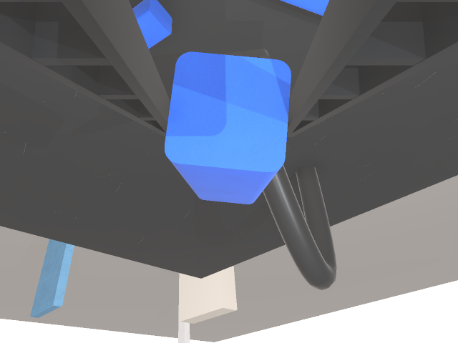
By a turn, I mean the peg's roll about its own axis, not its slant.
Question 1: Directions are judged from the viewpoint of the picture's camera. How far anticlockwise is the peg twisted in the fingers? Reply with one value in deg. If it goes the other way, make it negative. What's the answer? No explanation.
-6
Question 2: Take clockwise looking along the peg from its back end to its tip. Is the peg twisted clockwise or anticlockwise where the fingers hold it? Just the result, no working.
clockwise
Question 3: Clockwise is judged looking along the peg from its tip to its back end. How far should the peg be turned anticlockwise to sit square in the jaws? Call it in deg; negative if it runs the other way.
-6
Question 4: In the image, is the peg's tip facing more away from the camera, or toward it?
away
